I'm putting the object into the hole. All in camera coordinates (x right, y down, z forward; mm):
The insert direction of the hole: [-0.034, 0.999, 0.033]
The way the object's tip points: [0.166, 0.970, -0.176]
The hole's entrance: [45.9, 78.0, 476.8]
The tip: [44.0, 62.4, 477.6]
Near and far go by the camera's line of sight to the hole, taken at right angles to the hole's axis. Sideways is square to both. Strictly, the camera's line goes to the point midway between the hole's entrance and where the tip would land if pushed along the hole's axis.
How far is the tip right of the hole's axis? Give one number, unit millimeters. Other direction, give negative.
-2.5
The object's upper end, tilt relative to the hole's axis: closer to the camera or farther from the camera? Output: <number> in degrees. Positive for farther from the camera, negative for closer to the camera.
+11
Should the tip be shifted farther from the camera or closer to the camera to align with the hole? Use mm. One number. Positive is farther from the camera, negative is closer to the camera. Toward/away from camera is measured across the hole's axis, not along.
-1.1
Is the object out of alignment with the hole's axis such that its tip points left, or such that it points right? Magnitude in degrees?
Right, 13°
